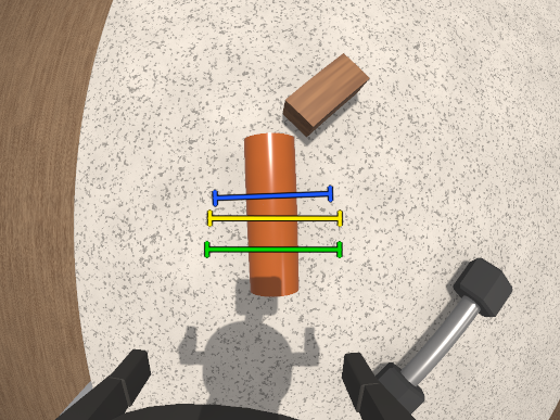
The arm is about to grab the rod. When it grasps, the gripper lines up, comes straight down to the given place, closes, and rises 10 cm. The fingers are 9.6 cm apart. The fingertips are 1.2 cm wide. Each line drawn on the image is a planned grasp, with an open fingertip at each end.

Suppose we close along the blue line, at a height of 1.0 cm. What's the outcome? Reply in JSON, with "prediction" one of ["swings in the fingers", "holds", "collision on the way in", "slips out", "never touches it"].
{"prediction": "holds"}
